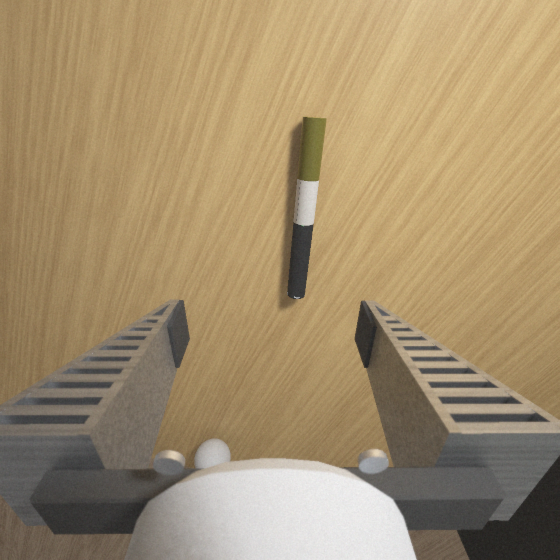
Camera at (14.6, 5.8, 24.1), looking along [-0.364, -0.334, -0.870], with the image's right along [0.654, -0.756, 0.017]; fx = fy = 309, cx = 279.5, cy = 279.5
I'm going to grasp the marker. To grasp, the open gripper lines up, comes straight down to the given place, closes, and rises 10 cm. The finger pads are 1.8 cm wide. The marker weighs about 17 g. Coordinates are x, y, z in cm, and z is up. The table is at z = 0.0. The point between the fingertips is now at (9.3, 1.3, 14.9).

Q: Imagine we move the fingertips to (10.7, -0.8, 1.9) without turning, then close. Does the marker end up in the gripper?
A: No

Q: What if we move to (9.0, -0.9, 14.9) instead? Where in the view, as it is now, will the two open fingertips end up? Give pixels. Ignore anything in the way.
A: (230, 352) and (388, 352)
